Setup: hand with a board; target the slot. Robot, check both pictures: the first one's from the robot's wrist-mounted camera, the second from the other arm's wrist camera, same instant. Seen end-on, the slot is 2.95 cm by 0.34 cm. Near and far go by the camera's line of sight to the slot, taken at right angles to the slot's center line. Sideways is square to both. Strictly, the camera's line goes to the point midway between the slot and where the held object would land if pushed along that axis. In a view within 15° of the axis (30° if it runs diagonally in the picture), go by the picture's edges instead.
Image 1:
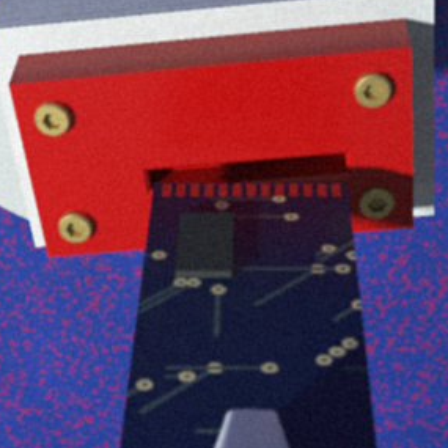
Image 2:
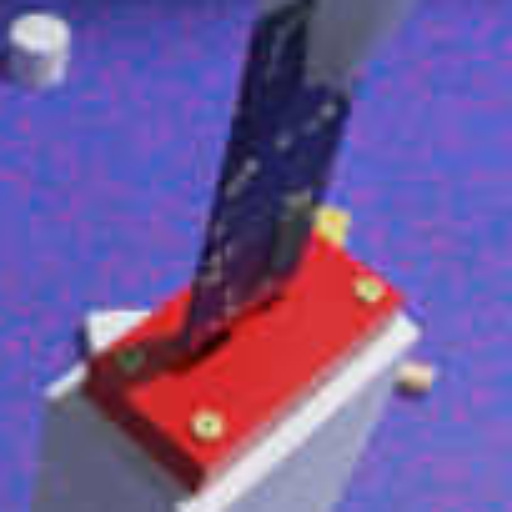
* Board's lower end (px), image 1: (250, 187)
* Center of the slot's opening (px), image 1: (247, 173)
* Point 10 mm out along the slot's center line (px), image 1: (246, 208)
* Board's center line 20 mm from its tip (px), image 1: (249, 264)
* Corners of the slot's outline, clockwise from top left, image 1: (147, 172), (346, 155), (347, 175), (150, 191)
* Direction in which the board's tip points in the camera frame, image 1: [0.03, -0.63, 0.78]
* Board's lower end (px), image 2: (238, 312)
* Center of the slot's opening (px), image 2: (227, 329)
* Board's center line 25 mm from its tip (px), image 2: (267, 214)
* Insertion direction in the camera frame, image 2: [-0.03, 0.68, 0.73]
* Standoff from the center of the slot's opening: 6.8 mm
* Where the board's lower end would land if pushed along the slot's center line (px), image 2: (231, 336)
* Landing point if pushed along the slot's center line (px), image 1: (250, 164)
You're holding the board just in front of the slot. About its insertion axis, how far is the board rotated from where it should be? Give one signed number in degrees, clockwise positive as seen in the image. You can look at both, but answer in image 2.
+5°
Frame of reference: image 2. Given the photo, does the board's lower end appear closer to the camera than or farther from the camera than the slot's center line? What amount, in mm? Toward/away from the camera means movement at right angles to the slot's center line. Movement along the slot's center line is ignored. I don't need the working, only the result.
1.3 mm closer
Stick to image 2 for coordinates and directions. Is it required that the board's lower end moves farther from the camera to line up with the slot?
Yes
